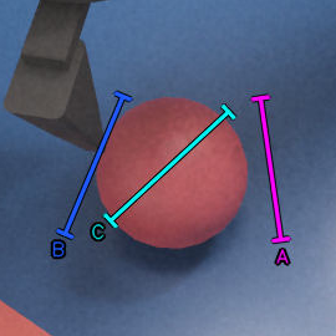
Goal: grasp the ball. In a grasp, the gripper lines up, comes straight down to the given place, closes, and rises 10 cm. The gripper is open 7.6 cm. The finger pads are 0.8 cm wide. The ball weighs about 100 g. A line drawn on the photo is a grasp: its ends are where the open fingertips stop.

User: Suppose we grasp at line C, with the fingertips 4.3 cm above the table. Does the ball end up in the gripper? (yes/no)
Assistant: yes
